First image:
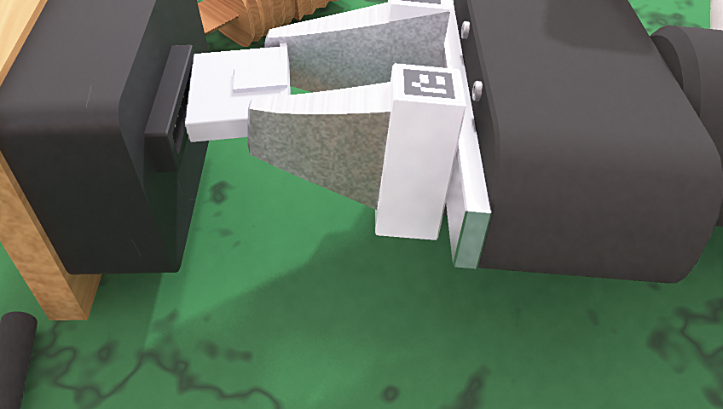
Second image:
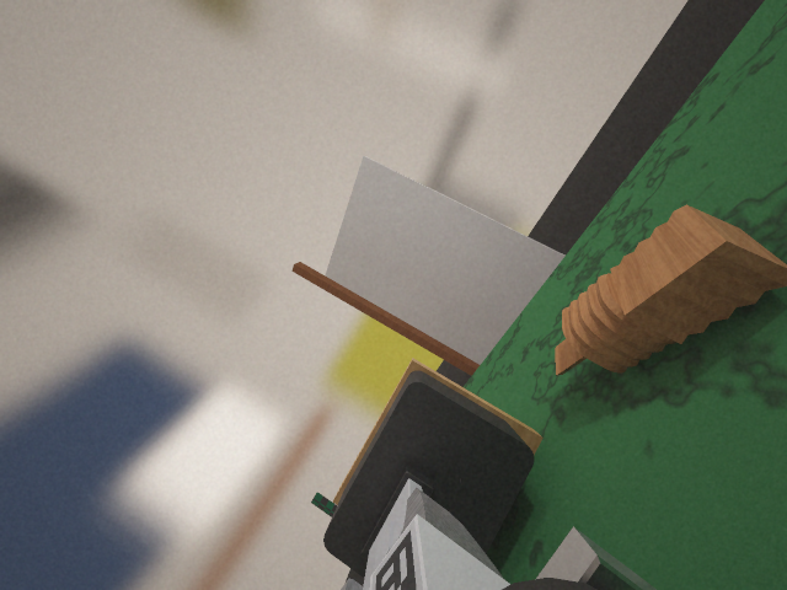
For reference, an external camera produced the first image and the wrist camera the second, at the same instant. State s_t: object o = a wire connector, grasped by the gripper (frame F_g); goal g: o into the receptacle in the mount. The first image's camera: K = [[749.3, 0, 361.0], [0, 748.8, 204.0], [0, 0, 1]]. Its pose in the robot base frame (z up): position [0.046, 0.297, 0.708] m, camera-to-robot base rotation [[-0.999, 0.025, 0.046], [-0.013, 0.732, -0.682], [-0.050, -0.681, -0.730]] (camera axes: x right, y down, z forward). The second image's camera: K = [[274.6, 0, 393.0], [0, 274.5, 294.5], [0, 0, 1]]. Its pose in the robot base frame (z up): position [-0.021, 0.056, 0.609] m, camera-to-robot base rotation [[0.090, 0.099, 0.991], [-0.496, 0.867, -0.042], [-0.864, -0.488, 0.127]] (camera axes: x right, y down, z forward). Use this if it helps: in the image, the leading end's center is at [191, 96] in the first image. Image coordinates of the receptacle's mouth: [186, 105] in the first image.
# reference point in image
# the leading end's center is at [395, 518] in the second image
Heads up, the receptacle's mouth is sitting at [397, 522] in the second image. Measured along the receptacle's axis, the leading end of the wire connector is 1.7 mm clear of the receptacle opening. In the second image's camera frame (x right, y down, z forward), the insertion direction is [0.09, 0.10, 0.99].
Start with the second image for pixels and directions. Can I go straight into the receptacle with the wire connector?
Not yet. Tilt the wire connector's back end 2.4° left and 4.9° away from the camera, pivoting on its leading end. Move the wire connector 0.8 mm right and 2.5 mm away from the camera. Then slide it straight in.
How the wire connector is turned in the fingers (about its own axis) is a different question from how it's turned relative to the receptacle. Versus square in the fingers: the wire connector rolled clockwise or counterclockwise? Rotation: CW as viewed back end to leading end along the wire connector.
Counterclockwise
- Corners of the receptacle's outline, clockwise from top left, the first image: [193, 60], [198, 79], [178, 155], [172, 135]
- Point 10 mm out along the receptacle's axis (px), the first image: [221, 104]
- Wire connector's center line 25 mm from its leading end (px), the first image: [280, 88]
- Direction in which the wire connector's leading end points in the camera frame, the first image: [-1.00, 0.09, -0.02]
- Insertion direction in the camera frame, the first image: [-1.00, 0.02, 0.05]
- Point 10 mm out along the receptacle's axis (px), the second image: [395, 541]
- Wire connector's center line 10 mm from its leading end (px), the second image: [395, 535]
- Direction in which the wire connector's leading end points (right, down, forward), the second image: [0.04, 0.18, 0.98]
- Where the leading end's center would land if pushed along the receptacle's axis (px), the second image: [396, 515]
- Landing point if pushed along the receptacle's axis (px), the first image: [185, 96]
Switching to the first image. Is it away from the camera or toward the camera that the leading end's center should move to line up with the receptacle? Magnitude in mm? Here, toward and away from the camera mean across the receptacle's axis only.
Toward, 0.5 mm
